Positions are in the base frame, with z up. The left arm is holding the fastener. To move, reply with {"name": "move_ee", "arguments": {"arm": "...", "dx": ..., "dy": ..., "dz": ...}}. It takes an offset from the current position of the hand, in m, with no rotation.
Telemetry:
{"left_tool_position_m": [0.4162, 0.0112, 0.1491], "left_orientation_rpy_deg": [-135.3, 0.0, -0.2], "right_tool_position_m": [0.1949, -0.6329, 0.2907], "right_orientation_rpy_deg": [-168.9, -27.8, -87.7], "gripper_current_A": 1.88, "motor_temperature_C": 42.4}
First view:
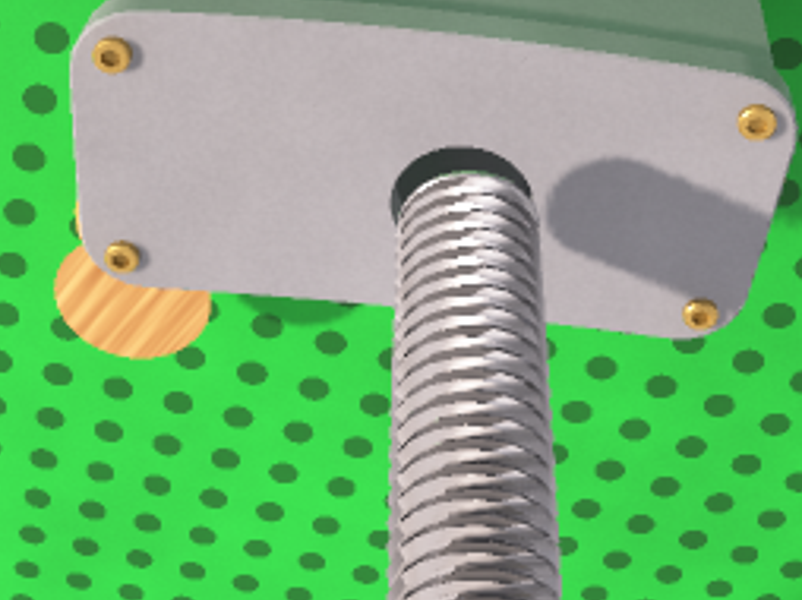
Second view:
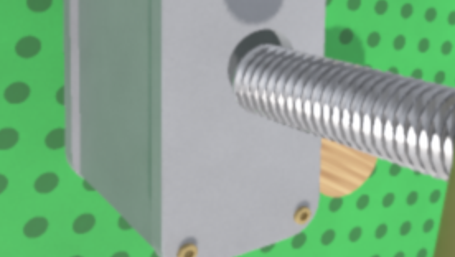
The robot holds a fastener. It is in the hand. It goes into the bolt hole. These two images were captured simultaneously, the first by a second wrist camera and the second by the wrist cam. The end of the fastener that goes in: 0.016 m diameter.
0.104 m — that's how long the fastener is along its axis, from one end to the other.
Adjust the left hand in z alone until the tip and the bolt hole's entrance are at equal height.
{"name": "move_ee", "arguments": {"arm": "left", "dx": 0.0000, "dy": 0.0000, "dz": -0.0122}}

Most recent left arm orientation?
[-135.3, 0.0, -0.2]

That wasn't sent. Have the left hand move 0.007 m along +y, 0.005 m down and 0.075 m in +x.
{"name": "move_ee", "arguments": {"arm": "left", "dx": 0.0750, "dy": 0.0070, "dz": -0.0050}}
